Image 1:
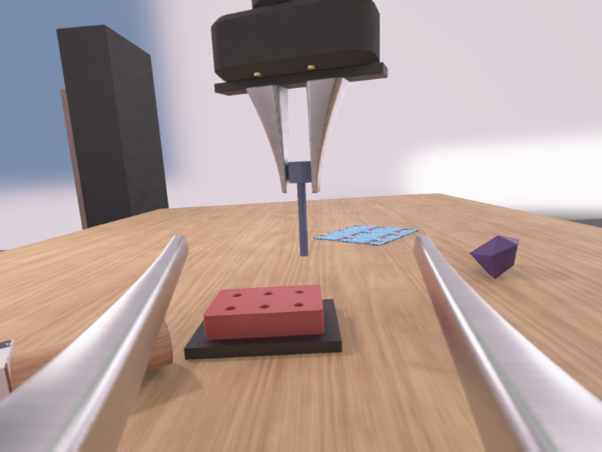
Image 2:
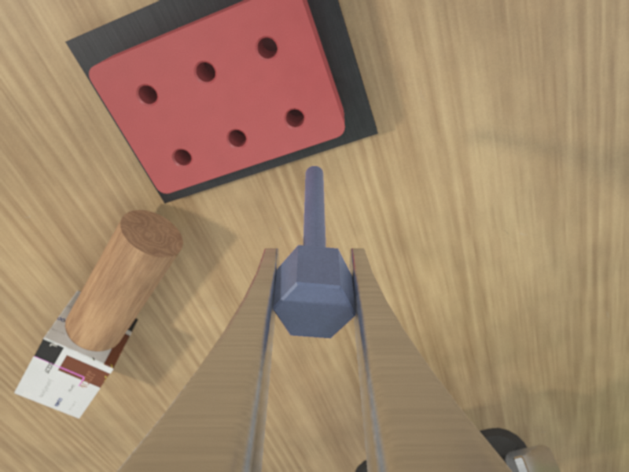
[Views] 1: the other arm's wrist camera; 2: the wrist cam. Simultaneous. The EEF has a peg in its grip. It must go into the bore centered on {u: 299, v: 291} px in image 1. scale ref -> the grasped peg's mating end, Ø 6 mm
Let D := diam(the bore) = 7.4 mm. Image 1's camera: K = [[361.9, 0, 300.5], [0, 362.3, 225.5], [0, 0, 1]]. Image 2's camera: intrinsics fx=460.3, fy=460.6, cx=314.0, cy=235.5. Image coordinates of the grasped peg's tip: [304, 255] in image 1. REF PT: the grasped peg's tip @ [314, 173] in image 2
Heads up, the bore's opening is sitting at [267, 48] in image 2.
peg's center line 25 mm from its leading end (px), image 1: [302, 220]
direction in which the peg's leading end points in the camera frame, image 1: [0.04, 0.98, 0.20]
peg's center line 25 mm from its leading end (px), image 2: [314, 214]
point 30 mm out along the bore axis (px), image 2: [255, 68]
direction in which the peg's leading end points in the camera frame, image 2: [0.00, -0.57, 0.82]
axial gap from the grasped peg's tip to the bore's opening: 39 mm
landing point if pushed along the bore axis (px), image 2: [317, 131]
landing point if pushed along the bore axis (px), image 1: [307, 308]
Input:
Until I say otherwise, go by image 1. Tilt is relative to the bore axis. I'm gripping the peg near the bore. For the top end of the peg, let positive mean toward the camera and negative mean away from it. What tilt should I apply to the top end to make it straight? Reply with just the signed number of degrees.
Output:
-2
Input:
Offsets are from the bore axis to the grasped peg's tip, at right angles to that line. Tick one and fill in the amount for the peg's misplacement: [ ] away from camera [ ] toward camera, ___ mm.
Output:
Toward camera, 36 mm
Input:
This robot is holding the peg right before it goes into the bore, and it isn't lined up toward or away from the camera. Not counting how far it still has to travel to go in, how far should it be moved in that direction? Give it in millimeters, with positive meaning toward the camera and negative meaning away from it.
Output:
-36 mm
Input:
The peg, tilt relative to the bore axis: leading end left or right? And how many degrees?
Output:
1° left
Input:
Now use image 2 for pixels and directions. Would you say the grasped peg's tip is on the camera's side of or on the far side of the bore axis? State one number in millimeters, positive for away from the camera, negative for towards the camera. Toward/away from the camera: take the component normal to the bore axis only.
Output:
25
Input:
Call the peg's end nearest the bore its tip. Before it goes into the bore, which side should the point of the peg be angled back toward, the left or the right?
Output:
It should be angled back toward the right.
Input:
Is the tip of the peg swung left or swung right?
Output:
It's swung left.
